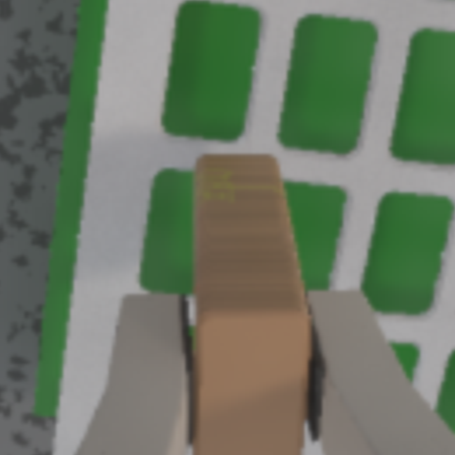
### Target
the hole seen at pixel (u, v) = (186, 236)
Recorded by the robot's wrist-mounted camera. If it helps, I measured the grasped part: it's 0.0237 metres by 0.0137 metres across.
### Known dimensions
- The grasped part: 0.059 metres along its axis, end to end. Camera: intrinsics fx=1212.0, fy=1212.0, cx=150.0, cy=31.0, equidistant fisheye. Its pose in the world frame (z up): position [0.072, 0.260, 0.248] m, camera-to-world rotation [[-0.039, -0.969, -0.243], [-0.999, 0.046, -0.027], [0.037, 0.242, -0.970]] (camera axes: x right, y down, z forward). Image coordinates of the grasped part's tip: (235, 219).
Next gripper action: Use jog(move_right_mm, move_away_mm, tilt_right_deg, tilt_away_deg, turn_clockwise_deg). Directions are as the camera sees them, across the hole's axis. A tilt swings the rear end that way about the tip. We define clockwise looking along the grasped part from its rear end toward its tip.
jog(-8.9, 8.2, 4, 2, 8)

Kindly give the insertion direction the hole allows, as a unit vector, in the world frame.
[0.00, 0.00, -1.00]

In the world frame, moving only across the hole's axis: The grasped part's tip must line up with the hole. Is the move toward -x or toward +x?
-x

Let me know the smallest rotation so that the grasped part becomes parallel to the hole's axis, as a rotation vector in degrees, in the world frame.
[4, -1, 0]

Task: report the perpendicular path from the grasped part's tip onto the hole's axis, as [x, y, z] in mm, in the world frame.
[-9.6, 7.4, 0.0]
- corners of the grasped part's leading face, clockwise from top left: (199, 156), (274, 156), (270, 280), (198, 280)
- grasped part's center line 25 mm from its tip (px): (241, 283)
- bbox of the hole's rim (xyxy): [136, 167, 238, 302]
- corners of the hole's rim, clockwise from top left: (154, 167), (238, 176), (216, 302), (136, 294)
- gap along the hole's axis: 16 mm
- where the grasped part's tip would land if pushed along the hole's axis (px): (226, 184)
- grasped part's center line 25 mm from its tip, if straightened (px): (253, 286)
